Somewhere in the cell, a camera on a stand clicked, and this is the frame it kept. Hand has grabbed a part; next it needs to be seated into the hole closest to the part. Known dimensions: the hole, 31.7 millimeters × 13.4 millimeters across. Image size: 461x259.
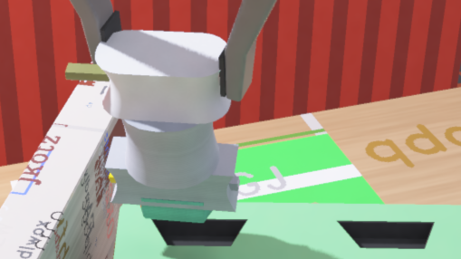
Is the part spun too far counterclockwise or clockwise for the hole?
Clockwise
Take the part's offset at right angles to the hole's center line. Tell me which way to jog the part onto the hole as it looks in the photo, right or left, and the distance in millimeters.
Right, 7.1 millimeters
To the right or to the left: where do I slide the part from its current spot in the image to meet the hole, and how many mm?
To the right, 7.1 mm
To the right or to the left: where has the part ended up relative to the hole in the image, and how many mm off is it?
To the left, 7.1 mm
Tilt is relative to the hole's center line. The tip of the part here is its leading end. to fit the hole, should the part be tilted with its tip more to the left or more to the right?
left
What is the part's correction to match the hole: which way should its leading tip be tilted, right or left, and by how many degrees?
Left, 3 degrees
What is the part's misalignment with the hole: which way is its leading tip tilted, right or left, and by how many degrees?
Right, 3 degrees
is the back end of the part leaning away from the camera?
no
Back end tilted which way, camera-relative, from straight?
Toward the camera.
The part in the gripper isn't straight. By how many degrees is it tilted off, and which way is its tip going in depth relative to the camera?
12°, tip away from the camera
